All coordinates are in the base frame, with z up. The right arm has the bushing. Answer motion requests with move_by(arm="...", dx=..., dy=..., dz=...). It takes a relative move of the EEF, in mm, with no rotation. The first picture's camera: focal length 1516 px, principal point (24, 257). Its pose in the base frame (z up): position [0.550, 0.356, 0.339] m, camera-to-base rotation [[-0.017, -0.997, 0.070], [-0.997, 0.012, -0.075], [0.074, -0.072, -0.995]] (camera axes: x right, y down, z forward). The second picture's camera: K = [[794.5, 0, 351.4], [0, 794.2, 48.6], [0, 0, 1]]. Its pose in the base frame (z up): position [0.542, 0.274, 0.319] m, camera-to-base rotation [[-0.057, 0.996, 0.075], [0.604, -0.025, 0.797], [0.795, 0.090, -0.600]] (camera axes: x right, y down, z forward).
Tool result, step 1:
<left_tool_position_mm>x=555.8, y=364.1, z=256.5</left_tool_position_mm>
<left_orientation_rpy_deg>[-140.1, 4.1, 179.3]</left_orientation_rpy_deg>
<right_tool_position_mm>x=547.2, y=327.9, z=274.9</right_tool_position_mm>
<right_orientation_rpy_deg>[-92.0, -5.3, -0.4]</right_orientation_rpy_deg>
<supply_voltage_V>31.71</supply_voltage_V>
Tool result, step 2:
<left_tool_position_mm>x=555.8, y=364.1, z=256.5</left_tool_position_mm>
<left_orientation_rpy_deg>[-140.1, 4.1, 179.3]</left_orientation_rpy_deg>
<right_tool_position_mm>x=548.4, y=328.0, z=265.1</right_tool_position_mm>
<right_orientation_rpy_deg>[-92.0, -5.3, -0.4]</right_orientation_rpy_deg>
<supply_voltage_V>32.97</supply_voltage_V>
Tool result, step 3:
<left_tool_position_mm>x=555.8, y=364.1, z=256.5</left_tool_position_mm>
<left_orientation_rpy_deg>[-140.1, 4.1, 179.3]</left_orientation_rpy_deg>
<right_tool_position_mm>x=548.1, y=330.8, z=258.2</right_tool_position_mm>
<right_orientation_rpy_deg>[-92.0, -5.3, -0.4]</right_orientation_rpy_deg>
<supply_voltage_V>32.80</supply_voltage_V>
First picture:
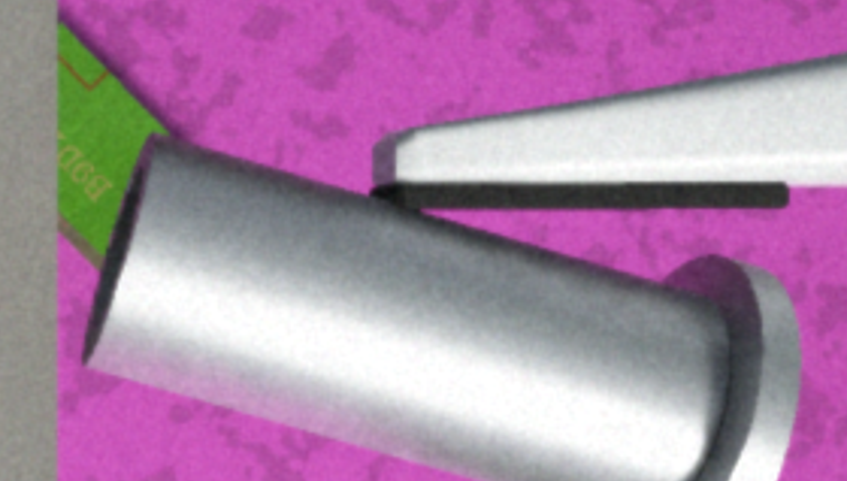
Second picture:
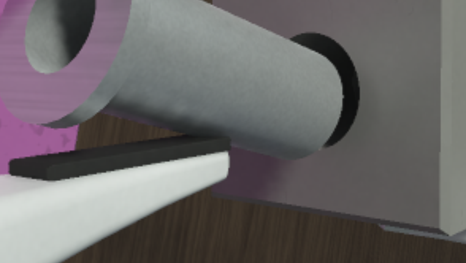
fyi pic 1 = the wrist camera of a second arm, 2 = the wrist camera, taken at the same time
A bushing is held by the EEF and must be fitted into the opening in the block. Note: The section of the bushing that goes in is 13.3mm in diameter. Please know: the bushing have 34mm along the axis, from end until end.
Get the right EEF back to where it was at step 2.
move_by(arm="right", dx=0.3, dy=-2.8, dz=6.9)
